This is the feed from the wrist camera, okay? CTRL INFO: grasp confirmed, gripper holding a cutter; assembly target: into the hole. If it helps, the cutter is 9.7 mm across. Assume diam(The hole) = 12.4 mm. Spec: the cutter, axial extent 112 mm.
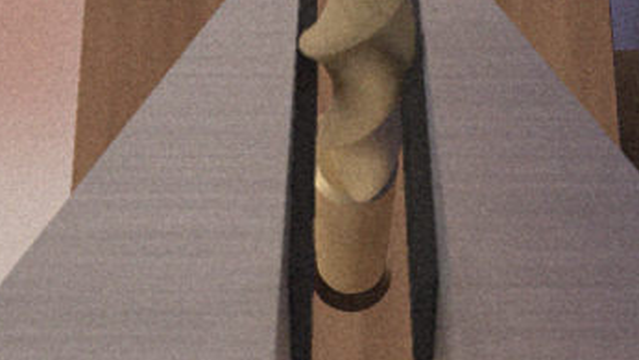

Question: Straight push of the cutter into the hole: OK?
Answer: Yes. It's lined up and straight, so guide it straight in.
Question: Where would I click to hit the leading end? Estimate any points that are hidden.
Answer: [351, 261]
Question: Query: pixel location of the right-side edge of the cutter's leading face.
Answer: [378, 261]
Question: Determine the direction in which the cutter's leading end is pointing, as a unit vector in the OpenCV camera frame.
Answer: [0.00, 0.34, 0.94]
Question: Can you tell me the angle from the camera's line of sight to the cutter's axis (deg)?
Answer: 12
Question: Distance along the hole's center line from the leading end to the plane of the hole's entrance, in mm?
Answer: Can't tell exactly when looking along the axis: roughly 0 to 20 mm. A look from the side would settle it.
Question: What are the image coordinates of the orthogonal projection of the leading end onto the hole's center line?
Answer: [351, 256]
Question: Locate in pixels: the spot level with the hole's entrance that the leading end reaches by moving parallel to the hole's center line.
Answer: [351, 275]
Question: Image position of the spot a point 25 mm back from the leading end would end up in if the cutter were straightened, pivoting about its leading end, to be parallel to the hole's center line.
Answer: [352, 217]
